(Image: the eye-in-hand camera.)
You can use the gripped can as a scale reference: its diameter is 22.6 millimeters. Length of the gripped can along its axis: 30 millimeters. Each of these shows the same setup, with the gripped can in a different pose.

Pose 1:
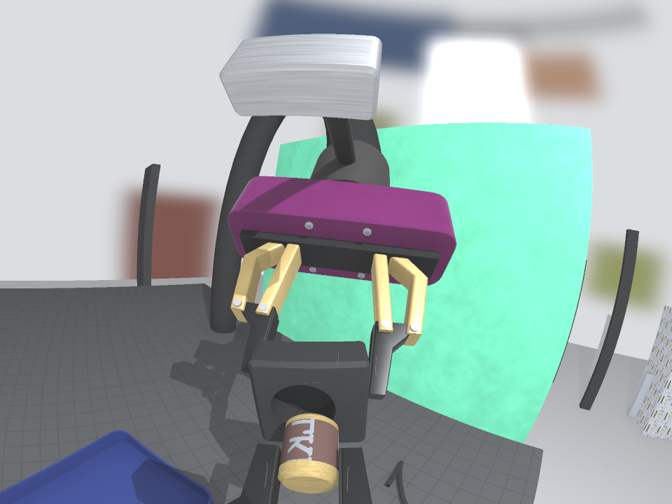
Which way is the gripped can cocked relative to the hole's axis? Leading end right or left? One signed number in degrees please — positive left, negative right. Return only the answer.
0
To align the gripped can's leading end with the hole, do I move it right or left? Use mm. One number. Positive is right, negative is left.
-4.6
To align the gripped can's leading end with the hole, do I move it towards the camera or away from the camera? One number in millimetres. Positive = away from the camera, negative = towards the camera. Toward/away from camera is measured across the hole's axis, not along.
-5.2
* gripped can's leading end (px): (312, 425)
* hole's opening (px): (303, 409)

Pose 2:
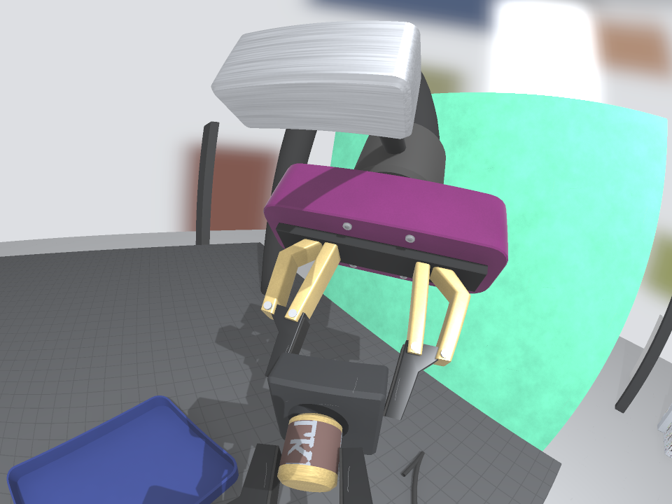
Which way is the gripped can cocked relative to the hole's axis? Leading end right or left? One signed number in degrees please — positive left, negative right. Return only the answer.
+8
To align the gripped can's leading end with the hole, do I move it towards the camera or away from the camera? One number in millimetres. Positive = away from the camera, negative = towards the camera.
+6.6
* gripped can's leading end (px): (316, 422)
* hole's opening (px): (317, 423)

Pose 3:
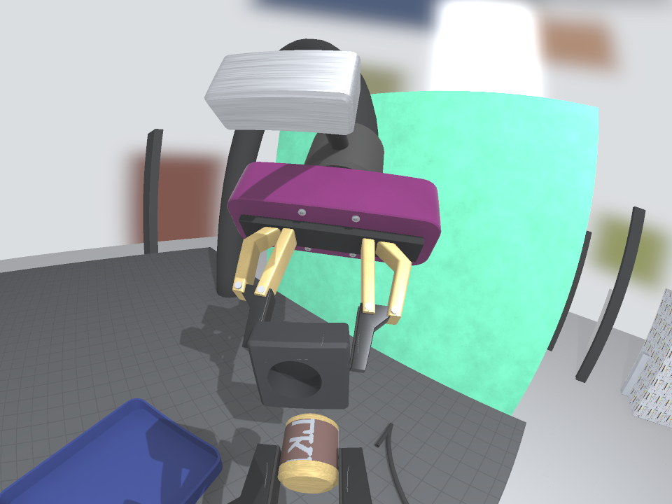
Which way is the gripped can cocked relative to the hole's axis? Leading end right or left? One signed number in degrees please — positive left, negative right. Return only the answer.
0
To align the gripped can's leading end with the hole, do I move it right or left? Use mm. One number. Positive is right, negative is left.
-10.9
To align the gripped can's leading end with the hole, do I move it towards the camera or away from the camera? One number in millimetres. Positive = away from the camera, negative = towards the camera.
+3.2
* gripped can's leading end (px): (312, 425)
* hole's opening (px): (294, 381)

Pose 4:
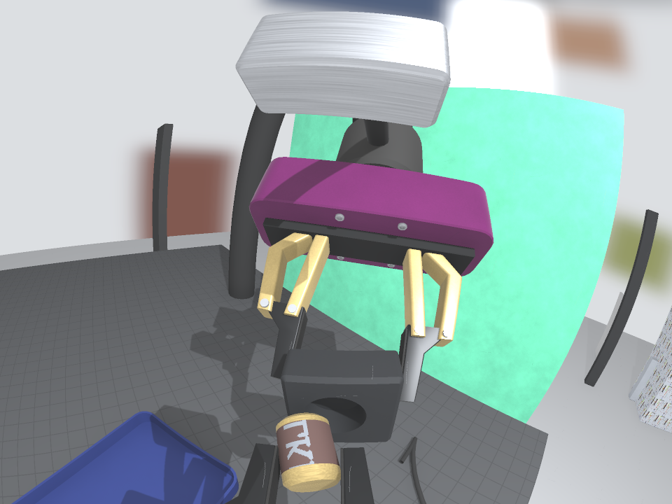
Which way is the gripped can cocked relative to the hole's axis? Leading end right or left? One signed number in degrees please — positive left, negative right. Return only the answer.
+15
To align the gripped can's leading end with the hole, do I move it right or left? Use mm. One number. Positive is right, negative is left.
+13.8
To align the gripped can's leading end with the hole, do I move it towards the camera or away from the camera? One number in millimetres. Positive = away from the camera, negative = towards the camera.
+1.3
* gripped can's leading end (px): (301, 423)
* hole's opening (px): (334, 416)

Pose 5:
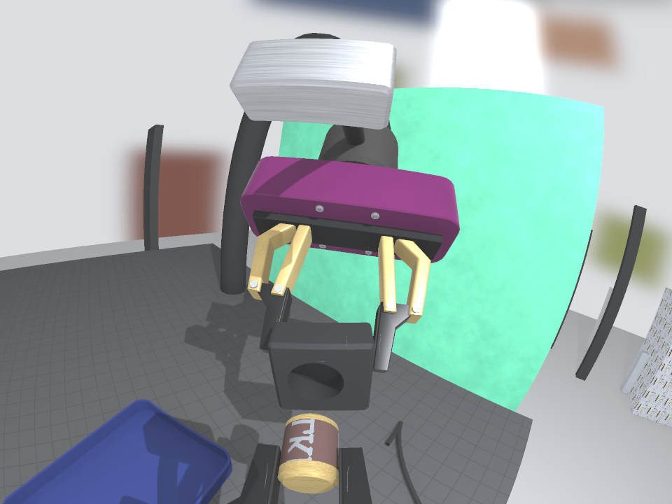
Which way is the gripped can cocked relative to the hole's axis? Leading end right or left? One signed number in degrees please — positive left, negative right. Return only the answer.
0
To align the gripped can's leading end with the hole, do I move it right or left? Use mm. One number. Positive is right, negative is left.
0.0
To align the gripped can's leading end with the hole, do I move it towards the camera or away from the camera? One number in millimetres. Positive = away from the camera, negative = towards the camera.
0.0
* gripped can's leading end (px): (312, 425)
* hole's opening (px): (315, 383)
